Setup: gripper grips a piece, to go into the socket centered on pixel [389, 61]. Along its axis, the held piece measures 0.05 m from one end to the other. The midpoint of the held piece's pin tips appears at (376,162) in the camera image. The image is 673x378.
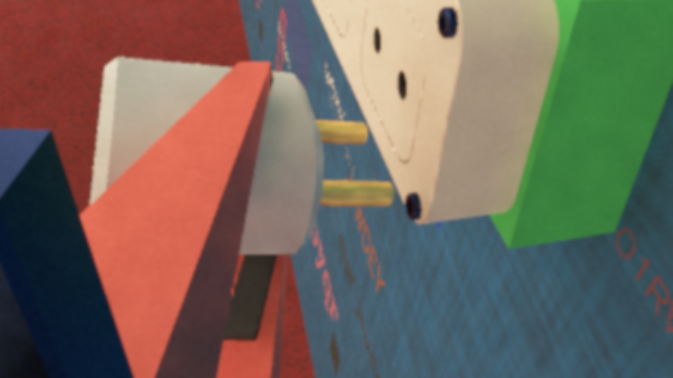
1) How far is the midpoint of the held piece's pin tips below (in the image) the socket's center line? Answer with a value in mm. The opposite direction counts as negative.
+20.4
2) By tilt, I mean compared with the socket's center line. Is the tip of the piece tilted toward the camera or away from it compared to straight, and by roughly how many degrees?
Away from the camera, 4°
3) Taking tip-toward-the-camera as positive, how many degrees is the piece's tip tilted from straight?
-4 degrees
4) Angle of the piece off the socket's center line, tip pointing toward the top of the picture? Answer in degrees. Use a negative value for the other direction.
-8
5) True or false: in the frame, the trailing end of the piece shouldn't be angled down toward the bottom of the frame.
False
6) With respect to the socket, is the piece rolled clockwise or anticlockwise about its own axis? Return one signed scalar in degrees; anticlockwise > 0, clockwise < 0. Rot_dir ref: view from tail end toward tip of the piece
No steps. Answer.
+2
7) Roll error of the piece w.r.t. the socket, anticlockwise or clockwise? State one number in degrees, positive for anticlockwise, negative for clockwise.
+2
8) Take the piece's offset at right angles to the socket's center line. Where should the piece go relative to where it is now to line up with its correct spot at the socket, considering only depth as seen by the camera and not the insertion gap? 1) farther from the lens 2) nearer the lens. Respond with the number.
1
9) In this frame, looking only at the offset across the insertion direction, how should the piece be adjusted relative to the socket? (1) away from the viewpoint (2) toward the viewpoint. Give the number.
1
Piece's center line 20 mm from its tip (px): (273,158)
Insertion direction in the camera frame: [0.94, -0.05, 0.35]
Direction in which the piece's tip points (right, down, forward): [0.91, 0.10, 0.40]
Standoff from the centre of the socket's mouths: 9.6 mm
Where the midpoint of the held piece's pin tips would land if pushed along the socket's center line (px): (423,157)
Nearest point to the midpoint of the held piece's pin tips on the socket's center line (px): (347,64)
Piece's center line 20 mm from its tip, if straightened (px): (272,173)
